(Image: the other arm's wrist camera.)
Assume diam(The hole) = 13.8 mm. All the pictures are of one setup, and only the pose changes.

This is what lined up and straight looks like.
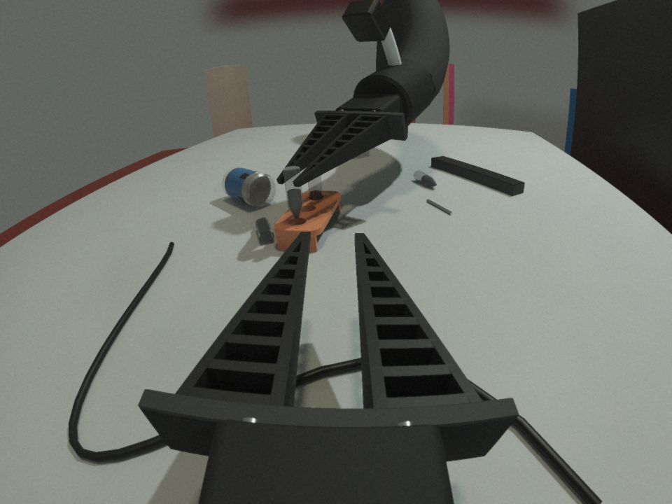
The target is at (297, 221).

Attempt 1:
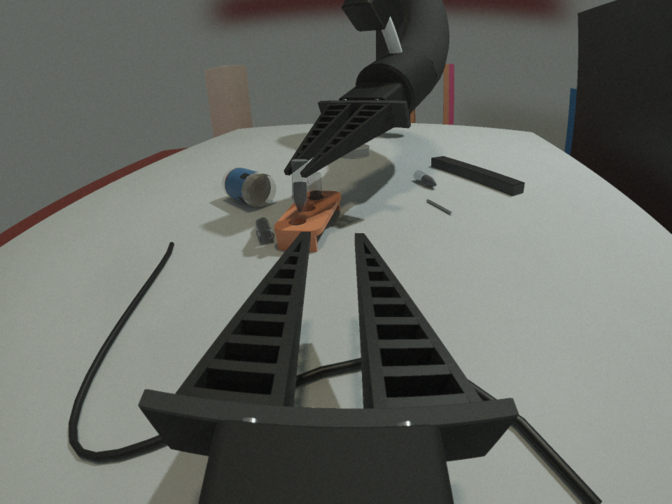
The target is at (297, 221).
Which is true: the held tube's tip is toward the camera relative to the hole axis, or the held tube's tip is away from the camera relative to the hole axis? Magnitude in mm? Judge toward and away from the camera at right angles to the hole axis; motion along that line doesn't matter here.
away, 2.9 mm
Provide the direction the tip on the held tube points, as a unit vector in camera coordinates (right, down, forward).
[-0.03, 0.92, 0.40]

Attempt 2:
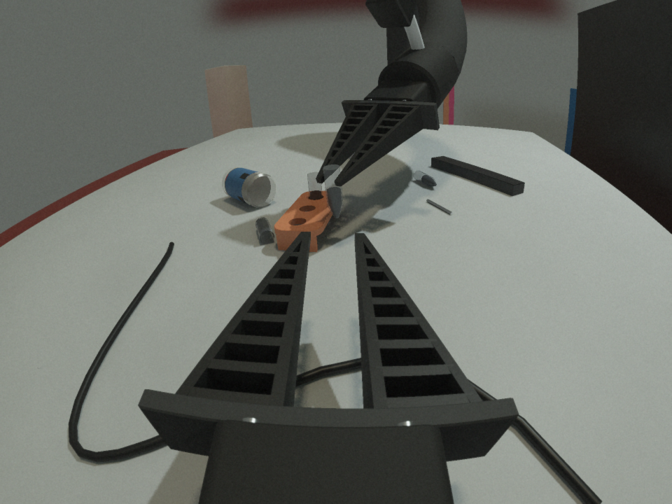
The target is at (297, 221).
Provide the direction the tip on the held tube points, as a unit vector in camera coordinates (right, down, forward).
[0.09, 0.84, 0.54]

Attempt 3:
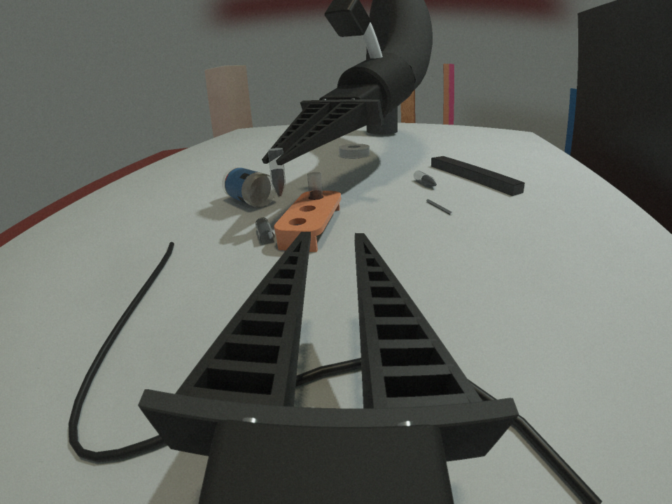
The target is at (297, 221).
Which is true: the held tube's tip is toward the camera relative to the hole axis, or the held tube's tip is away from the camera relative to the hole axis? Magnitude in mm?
away, 30.3 mm
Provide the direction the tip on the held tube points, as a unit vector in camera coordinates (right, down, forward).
[0.04, 0.90, 0.44]

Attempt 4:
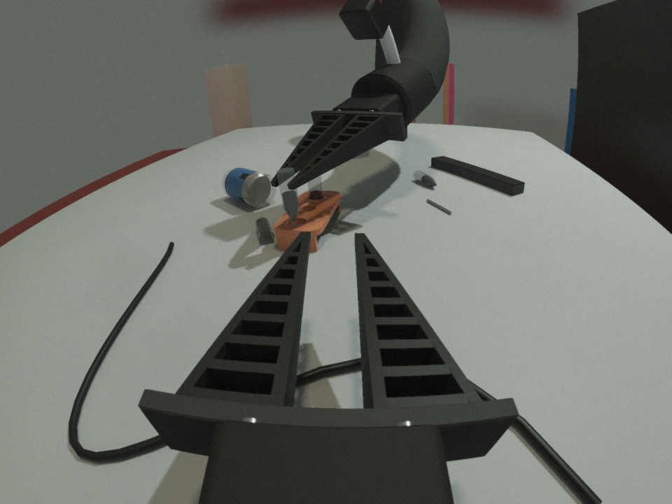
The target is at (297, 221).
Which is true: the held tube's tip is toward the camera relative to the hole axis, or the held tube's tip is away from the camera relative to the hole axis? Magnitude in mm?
toward, 7.7 mm
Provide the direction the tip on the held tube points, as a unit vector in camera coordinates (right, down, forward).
[0.11, 0.86, 0.50]

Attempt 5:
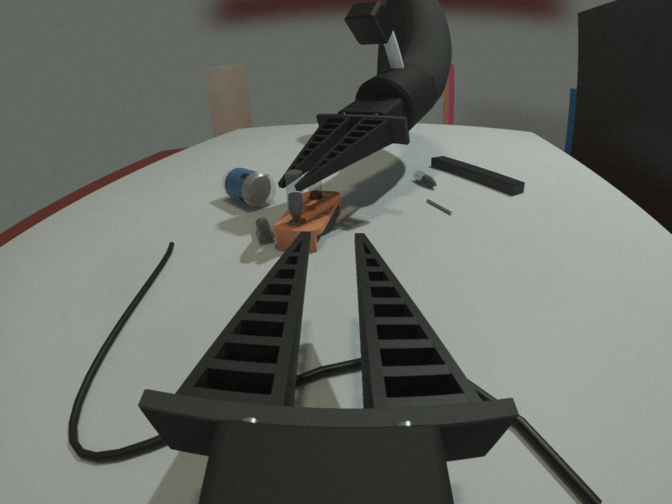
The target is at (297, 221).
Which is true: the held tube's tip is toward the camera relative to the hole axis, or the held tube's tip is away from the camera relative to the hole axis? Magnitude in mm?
toward, 2.3 mm
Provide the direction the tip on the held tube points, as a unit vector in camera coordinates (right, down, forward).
[0.00, 0.85, 0.52]

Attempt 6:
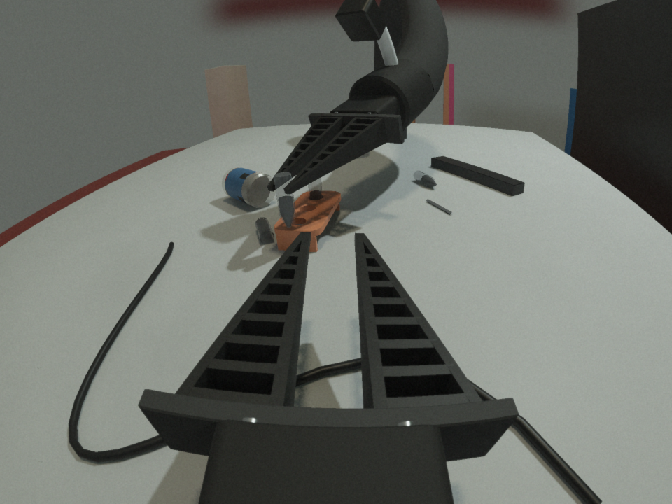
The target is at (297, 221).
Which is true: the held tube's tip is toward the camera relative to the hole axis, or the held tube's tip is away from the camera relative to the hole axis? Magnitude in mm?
toward, 11.6 mm
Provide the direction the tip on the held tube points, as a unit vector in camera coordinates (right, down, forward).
[0.06, 0.88, 0.48]

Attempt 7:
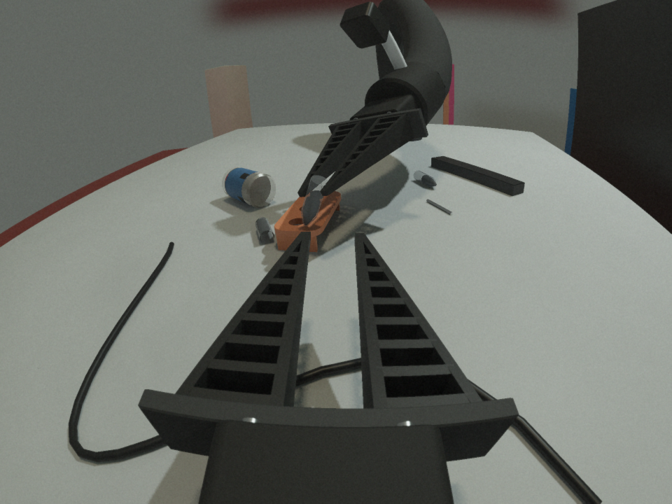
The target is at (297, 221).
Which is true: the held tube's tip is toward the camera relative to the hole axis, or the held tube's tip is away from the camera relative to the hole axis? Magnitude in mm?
toward, 10.2 mm
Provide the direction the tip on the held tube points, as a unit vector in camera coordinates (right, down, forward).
[-0.29, 0.70, 0.65]
